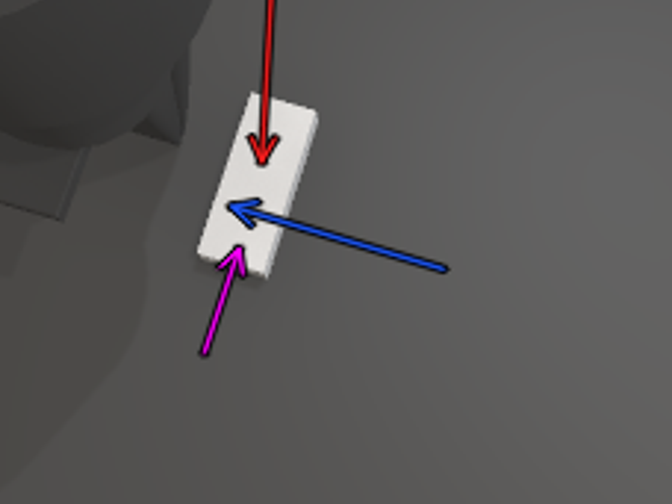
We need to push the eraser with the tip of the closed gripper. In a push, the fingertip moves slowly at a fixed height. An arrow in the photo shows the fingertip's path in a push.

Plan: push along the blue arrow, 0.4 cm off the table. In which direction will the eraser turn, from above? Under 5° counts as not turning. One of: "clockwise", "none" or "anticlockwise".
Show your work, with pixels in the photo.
The push goes from (444, 269) to (232, 206).
In the photo, it goes mostly left.
The center of mass is at (259, 185).
The push's line passes below the center of mass.
Pushing left, below the center of mass, turns it clockwise.
Answer: clockwise
